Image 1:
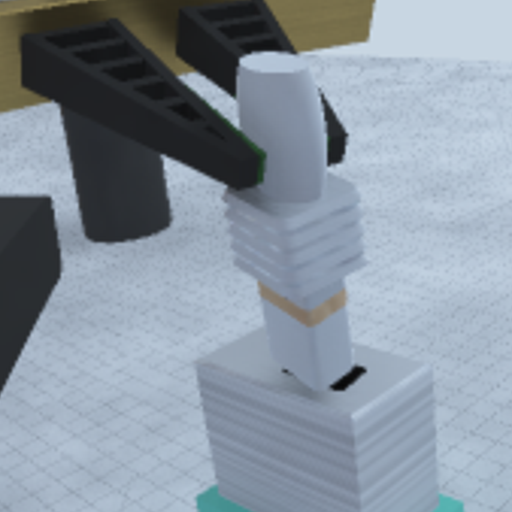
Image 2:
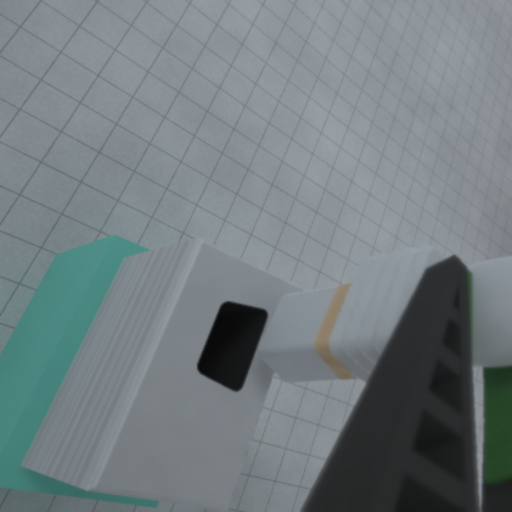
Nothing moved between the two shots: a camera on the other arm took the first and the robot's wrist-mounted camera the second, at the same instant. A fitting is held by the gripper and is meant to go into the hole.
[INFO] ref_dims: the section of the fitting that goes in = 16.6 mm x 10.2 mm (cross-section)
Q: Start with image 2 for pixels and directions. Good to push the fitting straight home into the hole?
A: No. Tilt the fitting's tail end 3° down in the image and 9° toward the camera, pivoting on its tip. Turn it 12° counterclockwise, as seen from its tail end. Move the fitting 1 mm down in the image and 8 mm toward the camera. Then guide it straight in.

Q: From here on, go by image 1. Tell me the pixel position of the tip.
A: (313, 364)

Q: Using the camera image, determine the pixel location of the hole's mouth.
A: (326, 371)

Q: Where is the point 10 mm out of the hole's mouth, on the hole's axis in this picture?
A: (321, 326)

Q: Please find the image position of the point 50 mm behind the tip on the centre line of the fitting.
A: (280, 119)

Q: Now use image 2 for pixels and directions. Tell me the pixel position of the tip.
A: (286, 335)

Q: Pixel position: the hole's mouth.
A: (233, 342)

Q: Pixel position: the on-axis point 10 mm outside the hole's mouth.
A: (261, 341)

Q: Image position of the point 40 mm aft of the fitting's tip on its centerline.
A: (456, 314)

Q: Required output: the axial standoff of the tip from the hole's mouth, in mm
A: 6 mm

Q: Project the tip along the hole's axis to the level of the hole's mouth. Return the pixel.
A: (270, 335)

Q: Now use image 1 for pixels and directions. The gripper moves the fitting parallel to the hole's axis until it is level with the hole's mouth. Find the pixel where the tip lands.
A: (316, 390)

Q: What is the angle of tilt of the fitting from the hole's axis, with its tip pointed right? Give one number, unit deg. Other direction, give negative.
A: +1
